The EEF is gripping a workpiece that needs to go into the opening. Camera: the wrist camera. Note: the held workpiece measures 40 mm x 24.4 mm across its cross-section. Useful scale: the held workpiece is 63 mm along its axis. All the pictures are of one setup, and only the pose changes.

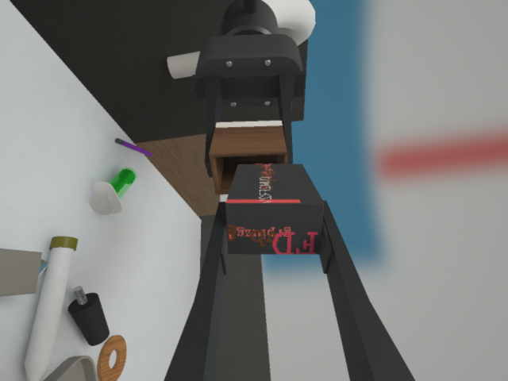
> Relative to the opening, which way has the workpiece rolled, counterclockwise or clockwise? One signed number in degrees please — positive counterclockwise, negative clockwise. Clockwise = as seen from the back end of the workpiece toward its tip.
-1

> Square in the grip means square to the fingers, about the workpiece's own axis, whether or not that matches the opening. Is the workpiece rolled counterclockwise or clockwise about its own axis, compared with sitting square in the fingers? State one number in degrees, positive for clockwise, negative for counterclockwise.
0

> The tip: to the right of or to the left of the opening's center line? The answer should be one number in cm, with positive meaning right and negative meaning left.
1.35

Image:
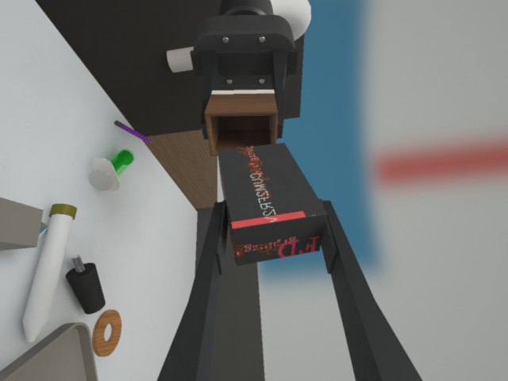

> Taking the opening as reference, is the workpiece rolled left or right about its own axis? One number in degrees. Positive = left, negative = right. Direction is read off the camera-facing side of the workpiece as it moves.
0

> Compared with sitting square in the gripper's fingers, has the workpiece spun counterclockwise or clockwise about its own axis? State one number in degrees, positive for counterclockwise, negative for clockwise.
0

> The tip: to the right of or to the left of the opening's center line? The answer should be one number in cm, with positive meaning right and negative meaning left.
0.72

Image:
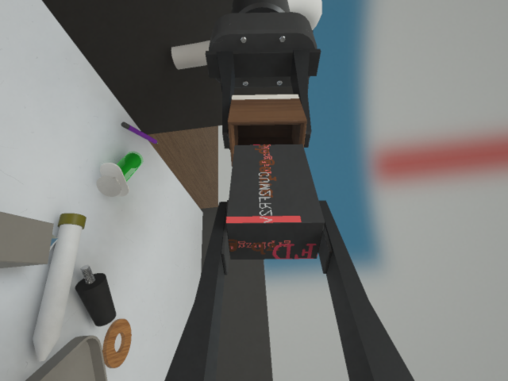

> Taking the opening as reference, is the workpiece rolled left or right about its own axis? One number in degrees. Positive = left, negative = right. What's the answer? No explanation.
0

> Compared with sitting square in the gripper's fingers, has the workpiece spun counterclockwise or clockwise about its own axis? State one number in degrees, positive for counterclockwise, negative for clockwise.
0

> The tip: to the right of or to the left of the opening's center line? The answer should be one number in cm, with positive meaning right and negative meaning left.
0.00

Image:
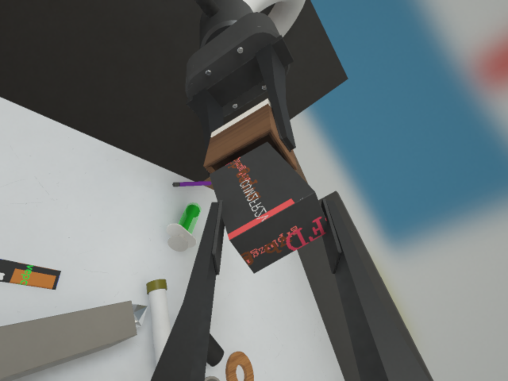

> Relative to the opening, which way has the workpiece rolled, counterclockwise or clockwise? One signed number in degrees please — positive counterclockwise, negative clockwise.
-8

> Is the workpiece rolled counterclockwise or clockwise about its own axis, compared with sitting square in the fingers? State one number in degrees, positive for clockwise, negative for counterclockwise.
-24

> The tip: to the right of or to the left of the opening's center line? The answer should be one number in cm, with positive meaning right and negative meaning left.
-0.24

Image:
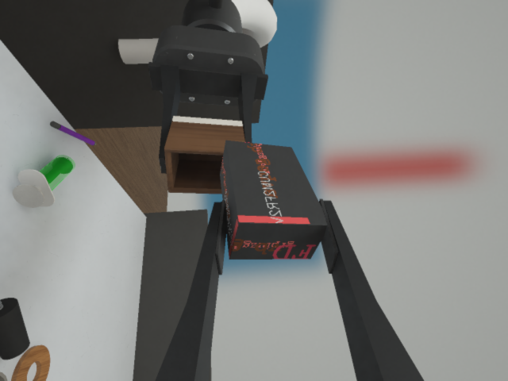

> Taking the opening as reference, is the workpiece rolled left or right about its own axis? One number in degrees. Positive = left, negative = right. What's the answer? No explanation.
-5

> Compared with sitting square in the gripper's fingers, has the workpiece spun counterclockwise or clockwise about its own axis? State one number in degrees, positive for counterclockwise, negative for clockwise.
-13

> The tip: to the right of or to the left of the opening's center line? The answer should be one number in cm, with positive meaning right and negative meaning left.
3.14

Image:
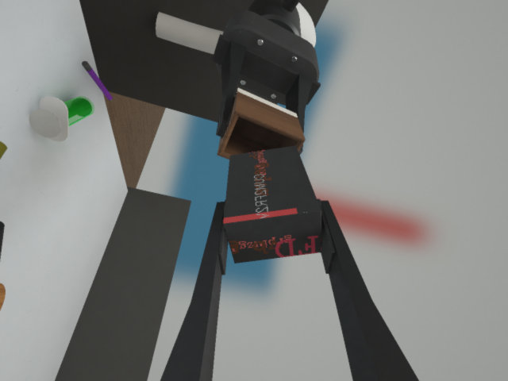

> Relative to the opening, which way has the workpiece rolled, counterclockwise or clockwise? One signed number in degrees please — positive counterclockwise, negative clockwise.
32

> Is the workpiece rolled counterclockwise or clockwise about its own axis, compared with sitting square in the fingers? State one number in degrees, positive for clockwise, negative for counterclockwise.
-8

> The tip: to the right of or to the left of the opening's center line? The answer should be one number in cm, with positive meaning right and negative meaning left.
0.21

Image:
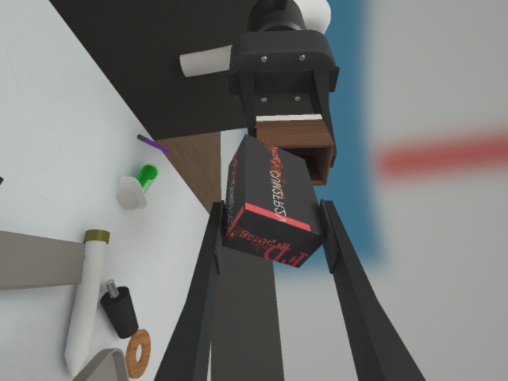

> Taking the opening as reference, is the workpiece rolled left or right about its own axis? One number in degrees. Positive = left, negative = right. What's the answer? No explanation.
-28

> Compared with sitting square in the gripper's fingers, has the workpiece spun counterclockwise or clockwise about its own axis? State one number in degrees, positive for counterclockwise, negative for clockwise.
-27

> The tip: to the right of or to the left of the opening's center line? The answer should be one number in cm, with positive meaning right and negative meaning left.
-1.72

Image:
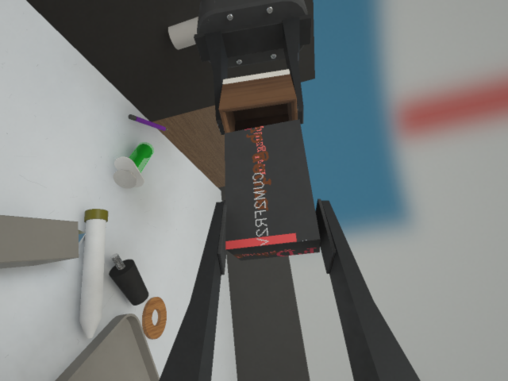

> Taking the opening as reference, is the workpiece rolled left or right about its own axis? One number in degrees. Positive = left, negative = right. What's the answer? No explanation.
4

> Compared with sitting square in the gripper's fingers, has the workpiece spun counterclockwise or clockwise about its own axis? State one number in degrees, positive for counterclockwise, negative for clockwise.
11

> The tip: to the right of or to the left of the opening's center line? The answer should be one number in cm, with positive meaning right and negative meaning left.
0.23
